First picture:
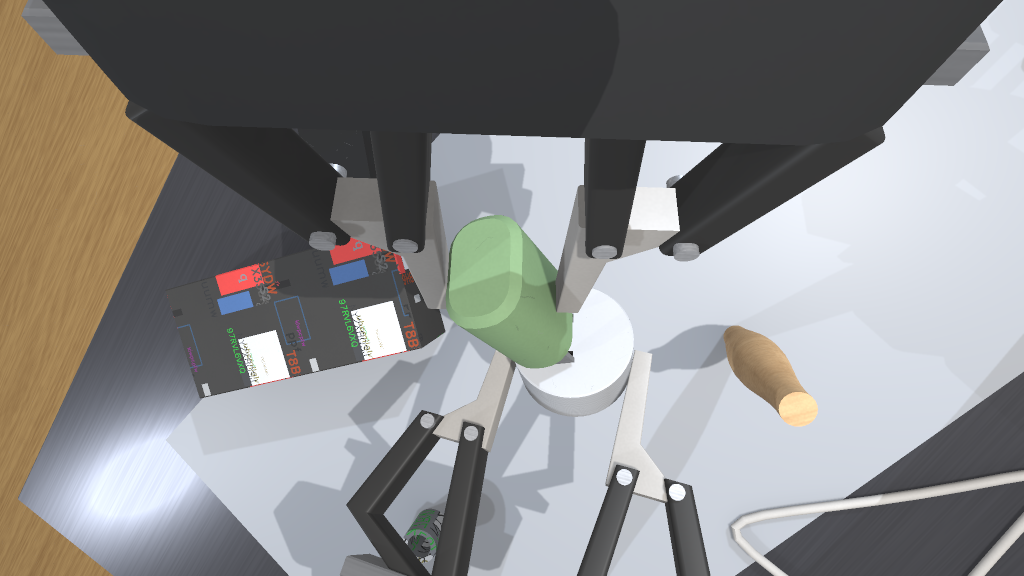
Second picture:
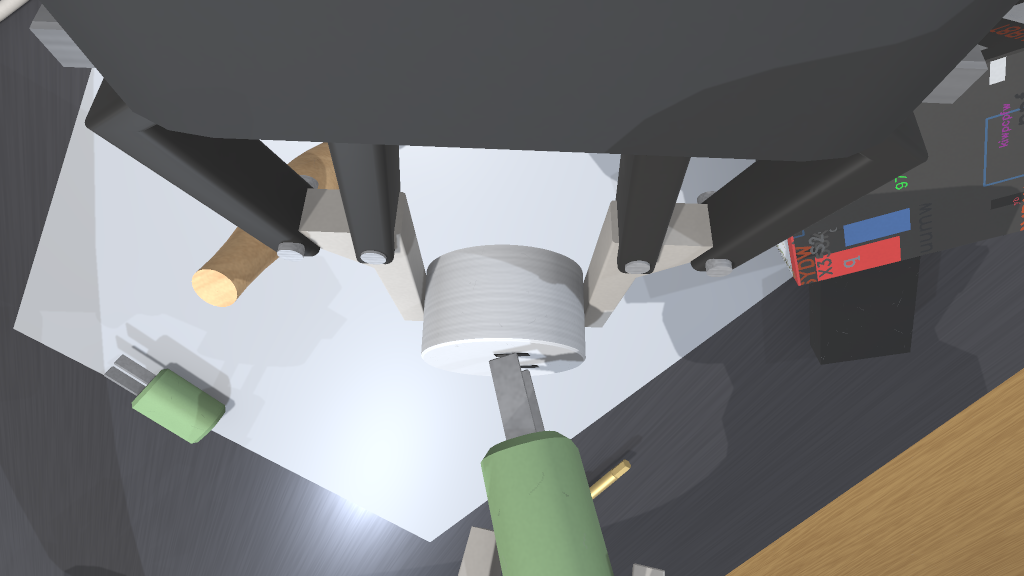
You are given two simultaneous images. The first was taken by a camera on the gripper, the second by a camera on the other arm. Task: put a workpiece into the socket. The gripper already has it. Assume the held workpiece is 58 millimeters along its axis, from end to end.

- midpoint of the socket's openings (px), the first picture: (560, 336)
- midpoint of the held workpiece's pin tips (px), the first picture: (564, 341)
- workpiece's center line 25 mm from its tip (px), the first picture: (534, 314)
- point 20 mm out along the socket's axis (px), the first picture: (555, 308)
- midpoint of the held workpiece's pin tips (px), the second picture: (509, 365)
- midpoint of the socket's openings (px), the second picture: (517, 361)
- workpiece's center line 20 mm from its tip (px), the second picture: (530, 452)
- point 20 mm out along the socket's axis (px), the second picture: (516, 450)
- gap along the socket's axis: 1.4 mm
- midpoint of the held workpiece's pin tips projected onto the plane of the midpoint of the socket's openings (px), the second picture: (509, 359)
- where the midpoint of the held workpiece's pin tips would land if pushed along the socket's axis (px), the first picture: (564, 343)
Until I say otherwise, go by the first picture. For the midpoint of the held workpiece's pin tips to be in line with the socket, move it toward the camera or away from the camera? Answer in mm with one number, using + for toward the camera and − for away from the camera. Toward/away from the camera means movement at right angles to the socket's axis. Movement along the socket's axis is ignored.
-2.5
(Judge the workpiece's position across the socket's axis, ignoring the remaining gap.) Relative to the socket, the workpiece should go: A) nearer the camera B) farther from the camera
B
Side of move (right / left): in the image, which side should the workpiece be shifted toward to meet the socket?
Left
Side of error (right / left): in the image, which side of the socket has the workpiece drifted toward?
Right
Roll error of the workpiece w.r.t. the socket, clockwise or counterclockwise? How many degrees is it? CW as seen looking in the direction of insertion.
counterclockwise, 1°
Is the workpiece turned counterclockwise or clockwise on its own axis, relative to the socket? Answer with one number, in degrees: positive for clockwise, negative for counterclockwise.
-1
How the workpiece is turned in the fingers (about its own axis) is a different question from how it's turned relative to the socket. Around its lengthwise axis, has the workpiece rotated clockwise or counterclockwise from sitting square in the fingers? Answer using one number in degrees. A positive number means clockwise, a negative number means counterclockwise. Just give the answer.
0
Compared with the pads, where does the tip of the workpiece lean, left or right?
right
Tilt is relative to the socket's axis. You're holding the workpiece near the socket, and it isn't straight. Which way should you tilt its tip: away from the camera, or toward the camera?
toward
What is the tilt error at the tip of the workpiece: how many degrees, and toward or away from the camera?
2° away from the camera
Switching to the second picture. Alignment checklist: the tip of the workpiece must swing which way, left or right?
right
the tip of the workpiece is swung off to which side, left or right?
left
